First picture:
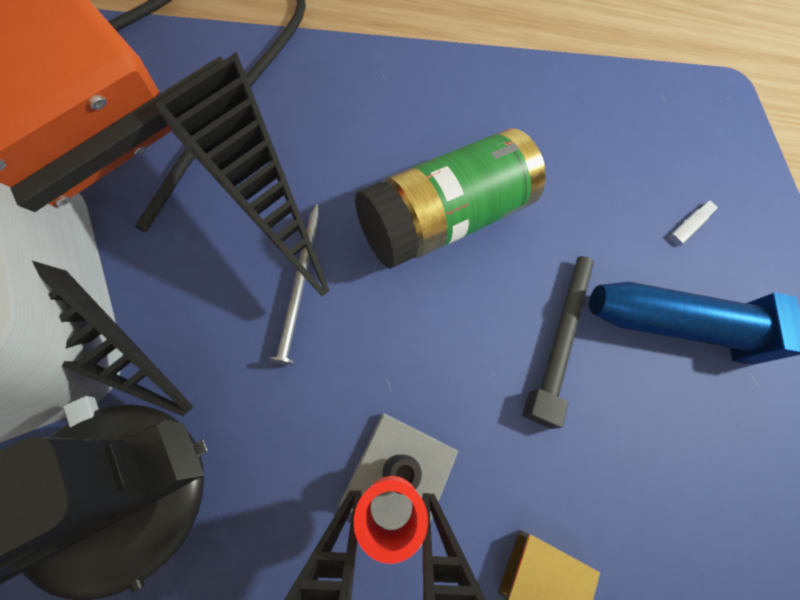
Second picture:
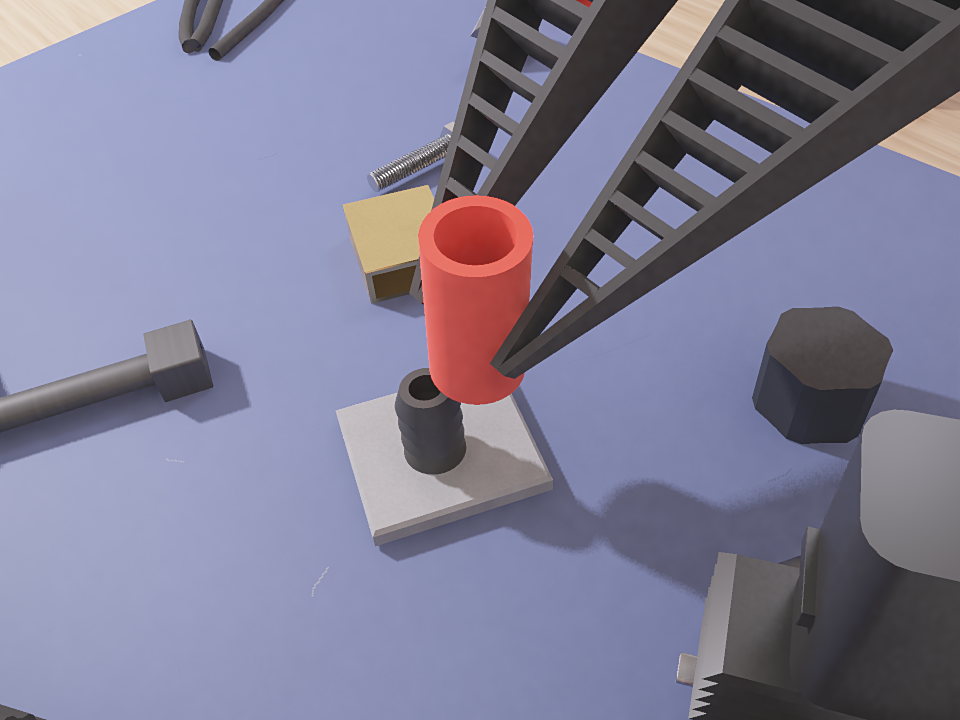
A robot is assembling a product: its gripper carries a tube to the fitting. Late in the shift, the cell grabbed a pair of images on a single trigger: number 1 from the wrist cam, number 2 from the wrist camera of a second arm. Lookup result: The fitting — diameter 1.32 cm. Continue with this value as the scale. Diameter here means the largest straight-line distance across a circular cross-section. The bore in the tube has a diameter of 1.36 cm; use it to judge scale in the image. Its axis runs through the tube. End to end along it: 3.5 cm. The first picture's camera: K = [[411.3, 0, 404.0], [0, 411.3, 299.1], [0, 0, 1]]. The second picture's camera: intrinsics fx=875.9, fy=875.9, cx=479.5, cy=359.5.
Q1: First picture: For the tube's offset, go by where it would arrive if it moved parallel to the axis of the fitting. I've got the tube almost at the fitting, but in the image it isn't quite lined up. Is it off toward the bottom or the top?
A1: bottom

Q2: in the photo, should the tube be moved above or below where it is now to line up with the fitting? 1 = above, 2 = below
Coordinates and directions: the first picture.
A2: 1

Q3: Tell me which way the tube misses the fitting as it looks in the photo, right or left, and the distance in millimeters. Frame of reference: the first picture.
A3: Left, 4.9 millimeters

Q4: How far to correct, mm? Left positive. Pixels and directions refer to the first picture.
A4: -4.9 mm

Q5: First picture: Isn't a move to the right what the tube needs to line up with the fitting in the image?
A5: Yes

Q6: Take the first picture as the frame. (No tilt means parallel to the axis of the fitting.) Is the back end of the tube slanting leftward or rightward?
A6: It slants leftward.

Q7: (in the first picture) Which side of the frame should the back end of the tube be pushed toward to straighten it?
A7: Right

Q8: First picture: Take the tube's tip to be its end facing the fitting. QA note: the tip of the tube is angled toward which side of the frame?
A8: Right
